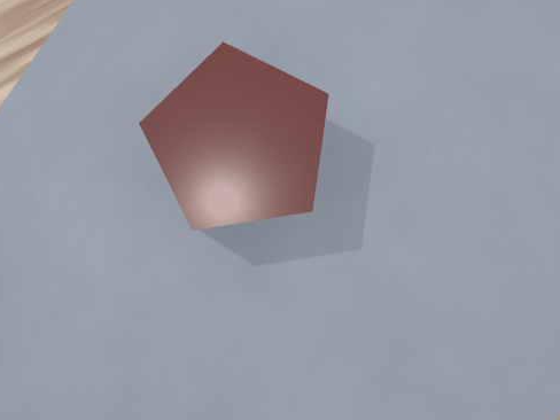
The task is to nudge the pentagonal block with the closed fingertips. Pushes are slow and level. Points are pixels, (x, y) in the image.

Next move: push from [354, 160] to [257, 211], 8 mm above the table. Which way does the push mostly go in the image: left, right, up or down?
left

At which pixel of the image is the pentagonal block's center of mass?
[237, 145]

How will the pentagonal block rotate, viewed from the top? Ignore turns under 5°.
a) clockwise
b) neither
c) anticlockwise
a
